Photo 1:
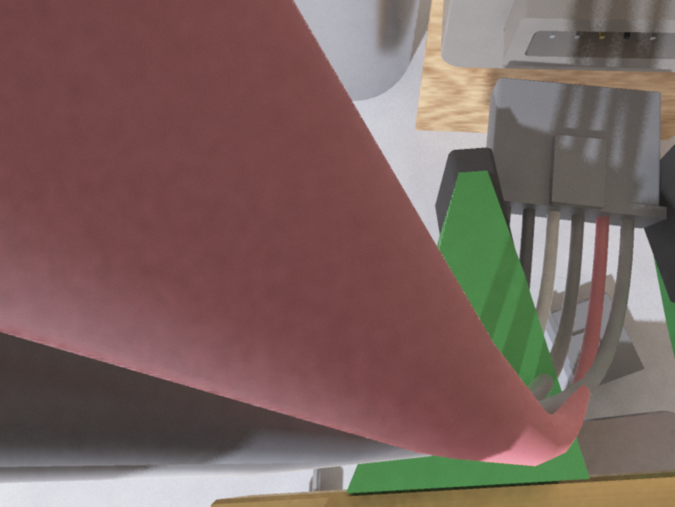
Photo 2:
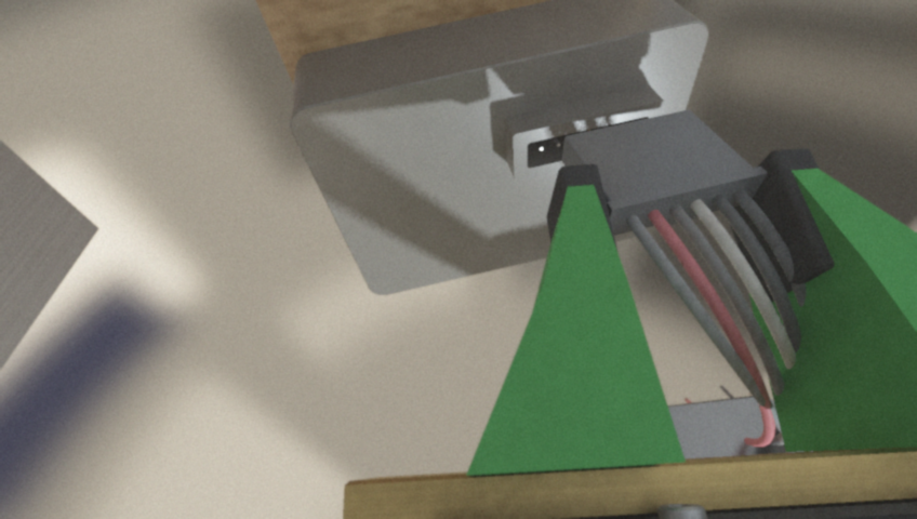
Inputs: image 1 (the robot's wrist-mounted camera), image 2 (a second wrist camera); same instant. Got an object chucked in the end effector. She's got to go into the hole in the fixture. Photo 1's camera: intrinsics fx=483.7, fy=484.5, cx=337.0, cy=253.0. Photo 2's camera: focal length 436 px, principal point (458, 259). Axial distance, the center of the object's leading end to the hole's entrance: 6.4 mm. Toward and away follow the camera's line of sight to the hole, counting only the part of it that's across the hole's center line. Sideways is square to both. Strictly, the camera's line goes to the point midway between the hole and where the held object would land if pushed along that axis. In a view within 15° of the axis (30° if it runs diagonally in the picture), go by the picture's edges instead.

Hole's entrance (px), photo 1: (614, 45)
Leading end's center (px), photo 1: (572, 93)
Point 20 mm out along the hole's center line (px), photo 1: (616, 153)
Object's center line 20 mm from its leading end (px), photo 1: (566, 197)
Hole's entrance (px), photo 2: (586, 143)
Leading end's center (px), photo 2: (624, 135)
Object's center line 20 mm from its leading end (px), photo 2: (675, 195)
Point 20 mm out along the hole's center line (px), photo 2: (623, 199)
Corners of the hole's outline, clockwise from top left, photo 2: (526, 143), (649, 115), (643, 142), (526, 169)
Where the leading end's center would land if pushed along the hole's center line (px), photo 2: (612, 119)
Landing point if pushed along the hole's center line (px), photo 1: (572, 61)

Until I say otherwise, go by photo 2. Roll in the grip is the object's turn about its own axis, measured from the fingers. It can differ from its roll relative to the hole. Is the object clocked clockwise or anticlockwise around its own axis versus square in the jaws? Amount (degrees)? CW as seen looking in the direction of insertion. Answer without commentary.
Anticlockwise, 1 deg

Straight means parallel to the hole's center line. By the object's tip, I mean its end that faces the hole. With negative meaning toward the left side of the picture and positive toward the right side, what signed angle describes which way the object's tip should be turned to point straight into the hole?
+2°

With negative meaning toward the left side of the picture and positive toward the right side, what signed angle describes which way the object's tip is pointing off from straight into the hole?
-2°

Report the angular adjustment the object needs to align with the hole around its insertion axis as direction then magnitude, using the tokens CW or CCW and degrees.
CCW 3

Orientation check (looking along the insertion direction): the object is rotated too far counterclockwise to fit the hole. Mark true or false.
False

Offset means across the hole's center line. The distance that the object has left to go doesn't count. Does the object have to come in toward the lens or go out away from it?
out

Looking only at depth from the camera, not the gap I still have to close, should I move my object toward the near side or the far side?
Toward the far side.

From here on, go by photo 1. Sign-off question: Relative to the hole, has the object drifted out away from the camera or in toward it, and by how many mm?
Out away from the camera, 3 mm

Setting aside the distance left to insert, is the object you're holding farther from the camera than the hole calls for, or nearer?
Farther
